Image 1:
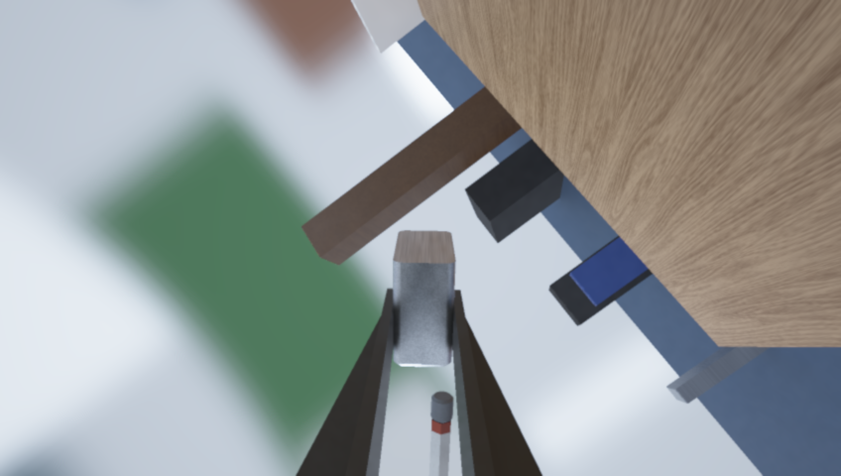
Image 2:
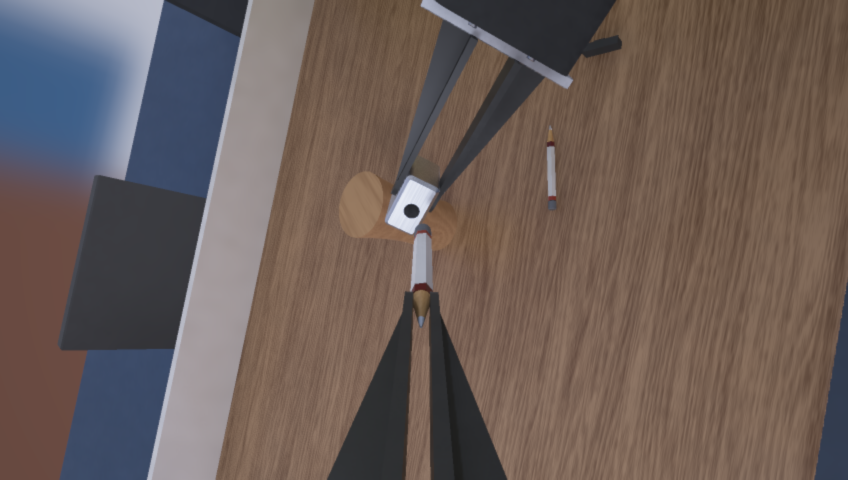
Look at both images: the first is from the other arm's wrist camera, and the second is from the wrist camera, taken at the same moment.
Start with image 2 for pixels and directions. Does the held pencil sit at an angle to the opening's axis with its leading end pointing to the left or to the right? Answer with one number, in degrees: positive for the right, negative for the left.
-1
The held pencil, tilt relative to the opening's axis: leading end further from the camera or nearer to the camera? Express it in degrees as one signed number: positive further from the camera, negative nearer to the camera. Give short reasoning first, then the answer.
Leading end at (422, 230)
50 mm back along its center line: (422, 268)
If it were straight, that would be at (417, 280)
The difference has a component of 11.9 px nearer to the camera
At about 1.81 px/mm, that's 11.9 / 1.81 = 6.6 mm
Its back end leans asin(6.6 / 50) = 8° that way, so its leading end points further from the camera
=> 8
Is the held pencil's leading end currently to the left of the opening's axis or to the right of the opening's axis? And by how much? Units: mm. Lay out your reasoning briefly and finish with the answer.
Leading end at (422, 230), opening at (411, 211)
Gap along the axis ≈ 24.2 mm
Pushed straight in, it lands at (424, 212)
Its miss has a component of 13.3 px to the right
Scale that way ≈ 1.64 px/mm
Offset = 13.3 / 1.64 = 8.1 mm
=> 8.1 mm right
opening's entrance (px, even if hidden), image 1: (425, 340)
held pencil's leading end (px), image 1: (442, 395)
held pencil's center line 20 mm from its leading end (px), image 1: (440, 438)
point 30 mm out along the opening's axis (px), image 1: (424, 402)
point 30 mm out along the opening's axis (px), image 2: (407, 234)
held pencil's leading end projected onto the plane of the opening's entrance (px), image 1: (444, 344)
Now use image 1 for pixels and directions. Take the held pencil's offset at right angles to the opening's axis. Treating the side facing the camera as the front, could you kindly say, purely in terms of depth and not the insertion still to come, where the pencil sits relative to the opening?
In front of it
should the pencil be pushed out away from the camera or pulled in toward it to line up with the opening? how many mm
pushed out away from the camera, 2.8 mm
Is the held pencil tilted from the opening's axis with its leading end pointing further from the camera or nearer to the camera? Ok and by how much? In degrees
8° further
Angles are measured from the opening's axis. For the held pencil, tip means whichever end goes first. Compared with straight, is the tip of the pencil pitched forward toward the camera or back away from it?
The tip is pitched back away from the camera.
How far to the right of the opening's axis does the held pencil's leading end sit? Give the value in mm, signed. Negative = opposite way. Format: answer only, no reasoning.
7.6
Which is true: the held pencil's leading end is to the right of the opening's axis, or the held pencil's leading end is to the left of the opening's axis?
right
